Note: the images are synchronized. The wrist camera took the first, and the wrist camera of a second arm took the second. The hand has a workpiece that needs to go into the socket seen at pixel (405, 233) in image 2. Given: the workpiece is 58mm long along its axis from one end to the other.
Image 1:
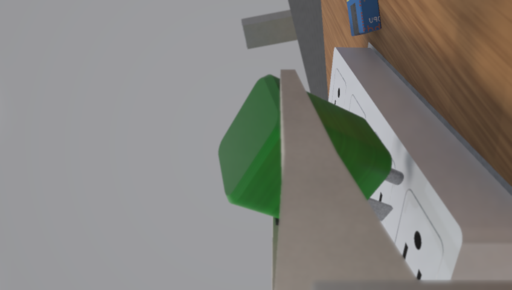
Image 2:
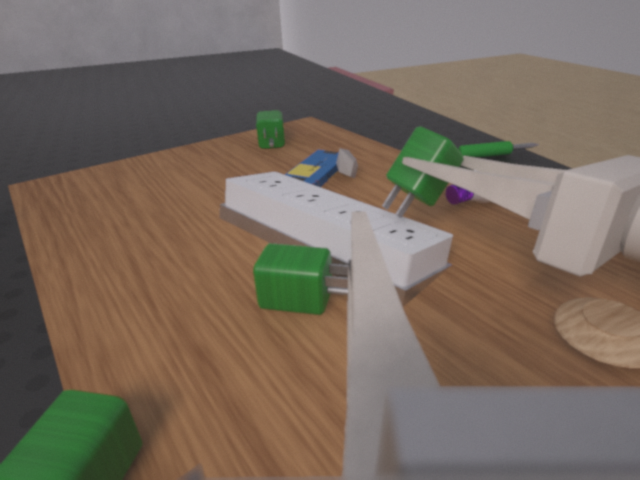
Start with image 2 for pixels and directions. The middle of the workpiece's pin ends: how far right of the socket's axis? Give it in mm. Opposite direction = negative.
-9.4

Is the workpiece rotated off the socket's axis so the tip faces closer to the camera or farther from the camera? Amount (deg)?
Closer, 19°

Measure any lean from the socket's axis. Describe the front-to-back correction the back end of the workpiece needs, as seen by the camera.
Leaning toward the camera

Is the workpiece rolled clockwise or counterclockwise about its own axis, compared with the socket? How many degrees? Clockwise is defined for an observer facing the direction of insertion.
Clockwise, 4°

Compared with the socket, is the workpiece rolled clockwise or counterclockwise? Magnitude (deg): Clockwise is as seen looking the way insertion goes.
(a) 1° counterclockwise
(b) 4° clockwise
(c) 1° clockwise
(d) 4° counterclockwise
b

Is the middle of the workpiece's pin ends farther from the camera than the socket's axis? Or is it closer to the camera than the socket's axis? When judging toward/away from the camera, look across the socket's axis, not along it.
Farther

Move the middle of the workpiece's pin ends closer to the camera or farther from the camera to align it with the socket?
Closer
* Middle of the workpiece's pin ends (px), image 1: [388, 191]
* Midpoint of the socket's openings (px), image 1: [414, 254]
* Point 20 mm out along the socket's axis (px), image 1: [353, 254]
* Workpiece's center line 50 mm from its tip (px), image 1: [268, 144]
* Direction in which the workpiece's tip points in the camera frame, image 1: [0.85, 0.33, 0.41]
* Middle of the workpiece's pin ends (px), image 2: [394, 214]
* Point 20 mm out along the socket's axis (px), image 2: [410, 204]
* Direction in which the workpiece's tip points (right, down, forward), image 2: [-0.53, 0.84, 0.12]
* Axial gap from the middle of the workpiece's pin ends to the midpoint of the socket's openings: 5.0 mm
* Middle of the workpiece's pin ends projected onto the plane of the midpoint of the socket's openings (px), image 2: [393, 221]
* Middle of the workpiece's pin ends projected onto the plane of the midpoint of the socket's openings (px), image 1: [403, 191]
